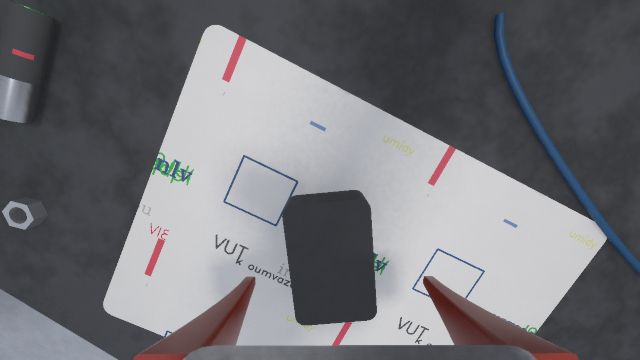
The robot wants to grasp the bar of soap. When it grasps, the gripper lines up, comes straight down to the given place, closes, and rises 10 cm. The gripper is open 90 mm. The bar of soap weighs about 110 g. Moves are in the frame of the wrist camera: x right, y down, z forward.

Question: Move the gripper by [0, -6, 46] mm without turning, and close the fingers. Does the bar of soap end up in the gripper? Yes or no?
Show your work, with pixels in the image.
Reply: Open fingertips: [271, 246] and [397, 246]
Their height above the table: 15 mm
Way in: clear.
The fingers overlap it by 12 mm from their tips.
Width at the pads: 58 mm
Once gripped, the pads press on it head-on.
Weight: about 110 g
Center of mass: [330, 256], 8 mm horizontally from the middle of where it's gripped
The pads can hold that.
Answer: Yes
